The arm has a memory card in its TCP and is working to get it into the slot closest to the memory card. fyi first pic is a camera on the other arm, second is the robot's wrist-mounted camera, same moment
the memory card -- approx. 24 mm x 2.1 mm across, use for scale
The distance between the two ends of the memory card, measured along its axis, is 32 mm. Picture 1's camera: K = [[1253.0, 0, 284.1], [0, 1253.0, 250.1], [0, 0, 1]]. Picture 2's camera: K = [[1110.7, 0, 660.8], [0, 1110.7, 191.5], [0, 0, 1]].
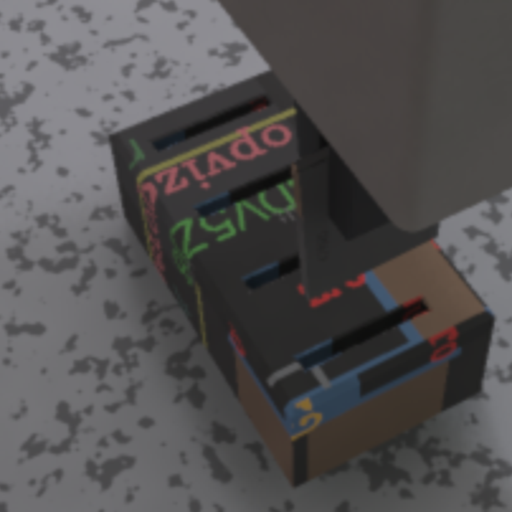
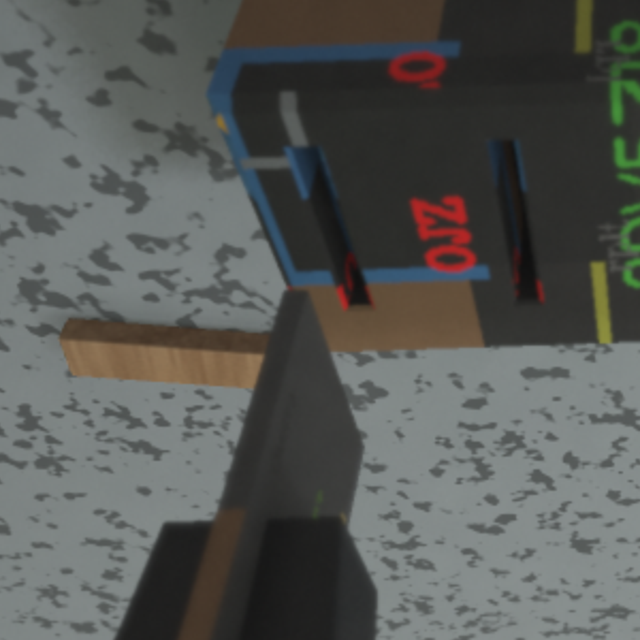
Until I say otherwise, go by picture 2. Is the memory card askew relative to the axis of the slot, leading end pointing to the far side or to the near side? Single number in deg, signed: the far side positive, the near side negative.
3

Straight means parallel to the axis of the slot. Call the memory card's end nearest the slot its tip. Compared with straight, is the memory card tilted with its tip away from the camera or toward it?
It's tilted with its tip away from the camera.

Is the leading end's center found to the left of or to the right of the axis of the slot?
Right

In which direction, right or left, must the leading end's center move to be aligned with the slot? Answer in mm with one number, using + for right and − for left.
-2

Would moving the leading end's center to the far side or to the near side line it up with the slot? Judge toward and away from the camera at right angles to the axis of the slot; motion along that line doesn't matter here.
Near side

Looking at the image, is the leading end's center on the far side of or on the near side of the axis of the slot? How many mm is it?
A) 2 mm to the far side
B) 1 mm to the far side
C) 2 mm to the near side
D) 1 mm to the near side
B
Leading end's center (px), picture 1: [371, 264]
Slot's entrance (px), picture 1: [364, 332]
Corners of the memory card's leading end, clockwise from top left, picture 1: [302, 292], [431, 228], [438, 236], [309, 302]
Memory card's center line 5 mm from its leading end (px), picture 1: [371, 246]
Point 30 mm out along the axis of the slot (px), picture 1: [370, 220]
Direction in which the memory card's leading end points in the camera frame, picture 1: [0.06, 0.58, 0.81]
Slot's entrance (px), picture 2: [333, 235]
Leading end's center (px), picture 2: [327, 373]
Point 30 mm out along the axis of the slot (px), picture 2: [270, 502]
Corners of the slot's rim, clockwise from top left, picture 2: [289, 150], [317, 149], [371, 308], [347, 308]
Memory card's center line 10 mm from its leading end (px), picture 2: [305, 465]
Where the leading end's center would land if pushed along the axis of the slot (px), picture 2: [355, 246]
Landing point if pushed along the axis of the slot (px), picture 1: [368, 320]

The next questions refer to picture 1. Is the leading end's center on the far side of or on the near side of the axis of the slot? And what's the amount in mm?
Far side, 3 mm

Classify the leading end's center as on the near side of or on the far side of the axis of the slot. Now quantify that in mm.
Far side, 3 mm
